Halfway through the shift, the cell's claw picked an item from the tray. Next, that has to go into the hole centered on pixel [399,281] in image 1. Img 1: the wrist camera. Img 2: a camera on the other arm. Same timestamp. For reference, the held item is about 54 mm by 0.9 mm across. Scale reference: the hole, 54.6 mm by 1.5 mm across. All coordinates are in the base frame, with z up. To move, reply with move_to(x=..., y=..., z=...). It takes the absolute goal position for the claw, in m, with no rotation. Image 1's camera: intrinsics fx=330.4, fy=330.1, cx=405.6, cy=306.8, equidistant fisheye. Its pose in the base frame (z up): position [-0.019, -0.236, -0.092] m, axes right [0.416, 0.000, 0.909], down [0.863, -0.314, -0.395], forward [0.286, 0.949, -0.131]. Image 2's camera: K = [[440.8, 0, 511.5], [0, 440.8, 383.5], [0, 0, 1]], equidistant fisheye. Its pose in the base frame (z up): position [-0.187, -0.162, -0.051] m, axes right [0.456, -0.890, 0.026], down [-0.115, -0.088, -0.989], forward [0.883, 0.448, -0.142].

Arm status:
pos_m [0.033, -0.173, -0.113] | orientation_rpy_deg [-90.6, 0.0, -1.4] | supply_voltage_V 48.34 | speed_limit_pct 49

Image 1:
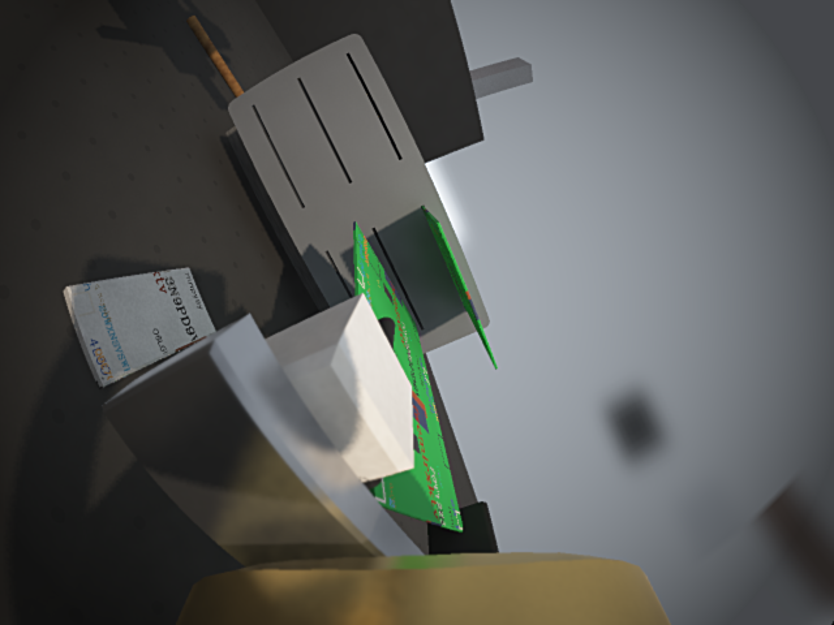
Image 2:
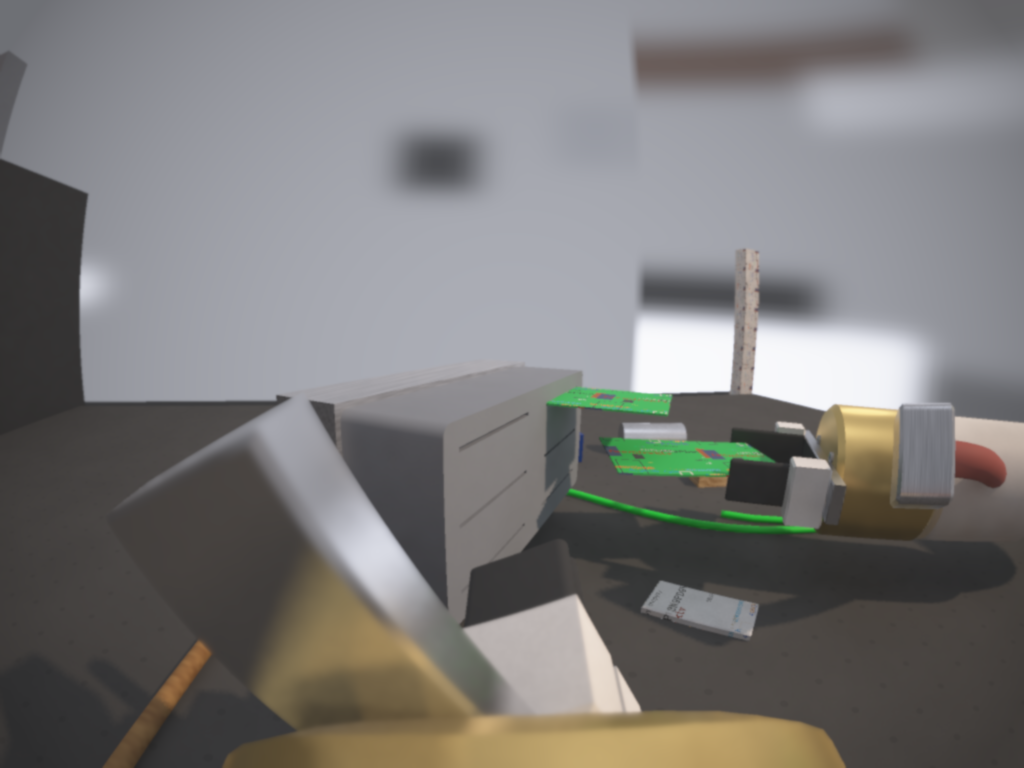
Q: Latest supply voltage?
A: 48.34 V
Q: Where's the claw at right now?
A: [0.033, -0.173, -0.113]
